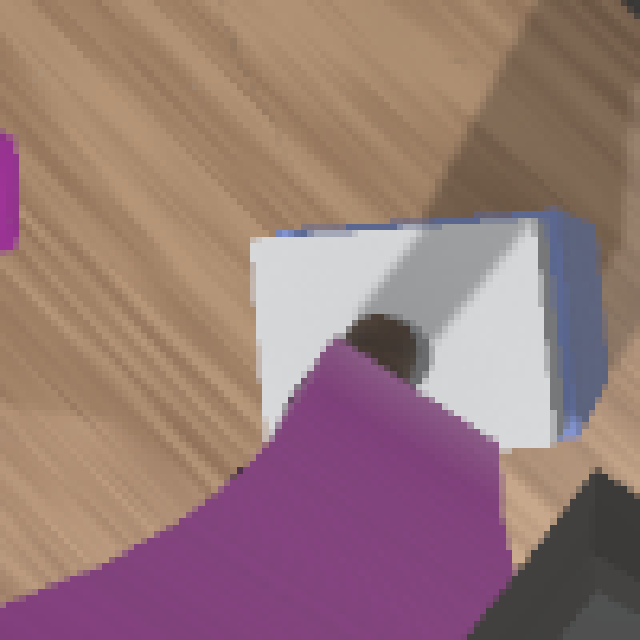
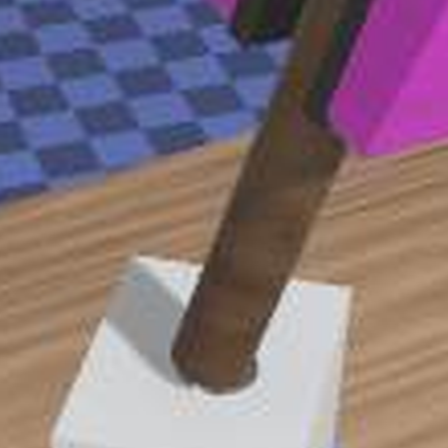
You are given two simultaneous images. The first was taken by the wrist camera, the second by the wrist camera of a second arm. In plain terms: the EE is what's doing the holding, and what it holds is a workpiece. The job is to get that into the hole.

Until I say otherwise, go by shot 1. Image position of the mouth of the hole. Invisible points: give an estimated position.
x=392, y=355
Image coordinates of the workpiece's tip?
x=380, y=348
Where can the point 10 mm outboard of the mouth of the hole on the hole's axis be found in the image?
x=378, y=360
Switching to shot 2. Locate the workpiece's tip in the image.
x=207, y=364
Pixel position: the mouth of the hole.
x=218, y=367
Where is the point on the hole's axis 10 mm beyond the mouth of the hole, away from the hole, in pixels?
x=222, y=281
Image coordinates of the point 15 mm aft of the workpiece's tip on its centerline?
x=257, y=245
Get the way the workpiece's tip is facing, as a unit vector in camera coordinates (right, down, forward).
[-0.21, 0.61, 0.76]
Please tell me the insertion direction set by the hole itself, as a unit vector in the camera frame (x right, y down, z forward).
[0.04, 0.69, 0.72]
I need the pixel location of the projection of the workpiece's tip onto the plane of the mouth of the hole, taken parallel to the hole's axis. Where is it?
x=206, y=372
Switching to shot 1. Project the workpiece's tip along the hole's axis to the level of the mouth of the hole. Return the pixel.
x=381, y=348
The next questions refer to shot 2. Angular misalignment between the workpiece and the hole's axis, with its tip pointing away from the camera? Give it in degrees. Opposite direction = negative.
3.9
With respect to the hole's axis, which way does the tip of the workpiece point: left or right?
Left
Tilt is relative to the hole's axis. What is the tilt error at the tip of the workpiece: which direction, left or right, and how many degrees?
Left, 15.1°
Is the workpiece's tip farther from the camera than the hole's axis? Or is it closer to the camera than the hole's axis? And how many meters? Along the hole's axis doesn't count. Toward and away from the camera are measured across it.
0.001 m closer
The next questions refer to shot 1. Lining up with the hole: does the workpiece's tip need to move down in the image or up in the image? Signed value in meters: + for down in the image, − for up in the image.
0.001
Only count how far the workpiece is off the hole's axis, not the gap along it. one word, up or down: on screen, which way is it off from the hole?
up
